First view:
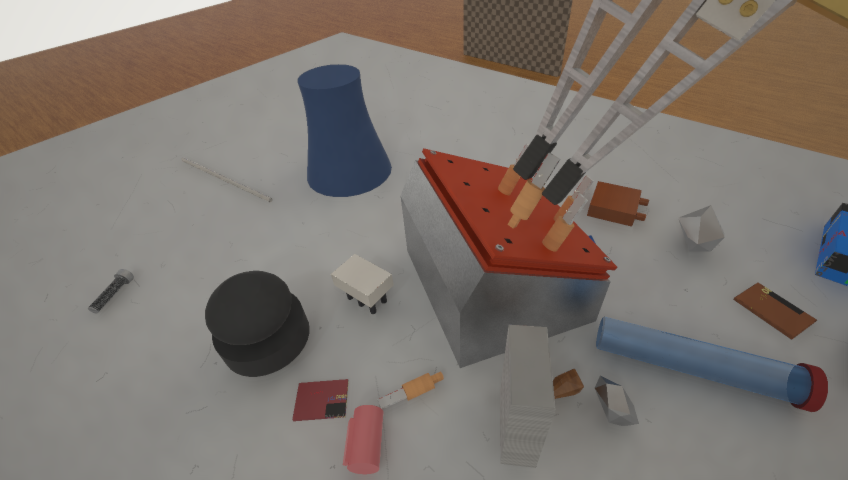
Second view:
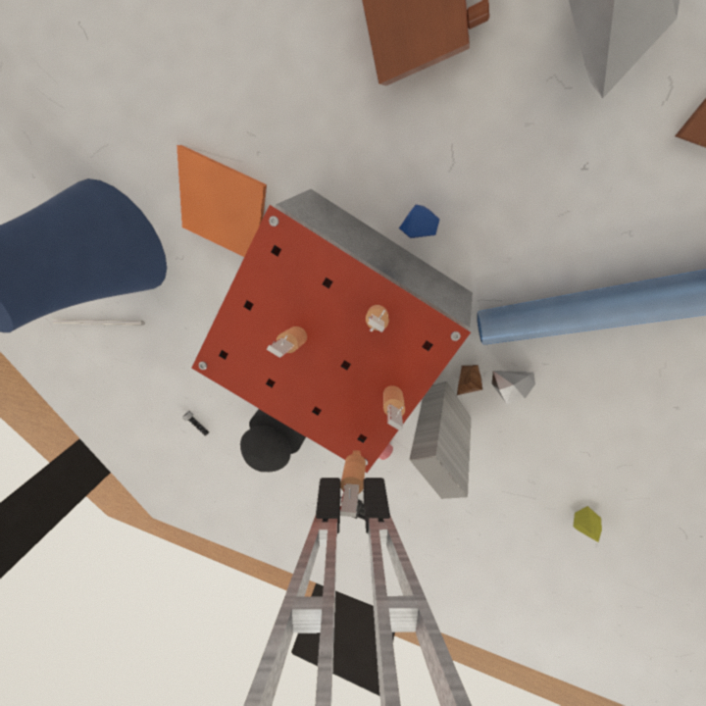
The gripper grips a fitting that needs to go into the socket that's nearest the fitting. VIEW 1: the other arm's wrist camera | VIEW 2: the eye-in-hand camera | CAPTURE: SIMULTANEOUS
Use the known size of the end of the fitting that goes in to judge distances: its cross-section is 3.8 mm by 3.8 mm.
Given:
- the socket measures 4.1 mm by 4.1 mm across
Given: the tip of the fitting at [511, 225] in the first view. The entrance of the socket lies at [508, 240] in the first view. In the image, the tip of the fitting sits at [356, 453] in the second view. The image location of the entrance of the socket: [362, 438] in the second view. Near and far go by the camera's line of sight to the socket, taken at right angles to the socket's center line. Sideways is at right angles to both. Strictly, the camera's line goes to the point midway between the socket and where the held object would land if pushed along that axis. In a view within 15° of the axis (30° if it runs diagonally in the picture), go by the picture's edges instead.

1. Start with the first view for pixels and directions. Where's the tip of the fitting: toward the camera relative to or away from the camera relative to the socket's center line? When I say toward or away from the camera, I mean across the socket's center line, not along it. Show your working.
The first view: tip at [511, 225], socket at [508, 240]
The second view: tip at [356, 453], socket at [362, 438]
Let g be the gap along the axis, d the offset away from the first view's camera, and s the offset to the right in the first view
s ≈ -2.8 mm
In the first view it looks 7.8 mm out along the axis: 0.9 g + 0.44 d = 7.8
In the second view it looks 8.0 mm out along the axis: 0.49 g - 0.82 d - 0.29 s = 8.0
Solving: g = 10.0 mm, d = -2.8 mm
So: Toward

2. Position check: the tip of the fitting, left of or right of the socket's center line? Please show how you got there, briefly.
Tip at [511, 225], socket at [508, 240]
Gap along the axis ≈ 10.0 mm
Pushed straight in, it lands at [503, 240]
Its miss has a component of 5.1 px left
Scale that way ≈ 1.85 px/mm
Offset = 5.1 / 1.85 = 2.8 mm
So: Left

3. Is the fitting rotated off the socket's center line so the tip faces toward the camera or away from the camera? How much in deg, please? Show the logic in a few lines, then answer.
Tip at [511, 225]
30 mm back along its center line: [540, 178]
If it were straight, that would be at [540, 178]
The difference has a component of 0.0 px away from the camera
At about 0.6 px/mm, that's 0.0 / 0.6 = 0.0 mm
Its rear end leans asin(0.0 / 30) = 0° that way
So: 0 degrees

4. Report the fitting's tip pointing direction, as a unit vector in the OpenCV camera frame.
[-0.37, 0.77, 0.52]

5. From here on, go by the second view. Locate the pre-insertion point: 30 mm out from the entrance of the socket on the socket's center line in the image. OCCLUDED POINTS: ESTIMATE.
[357, 471]

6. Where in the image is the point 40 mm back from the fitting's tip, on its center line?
[348, 509]

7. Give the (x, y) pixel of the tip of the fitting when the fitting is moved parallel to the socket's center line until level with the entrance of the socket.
[358, 443]
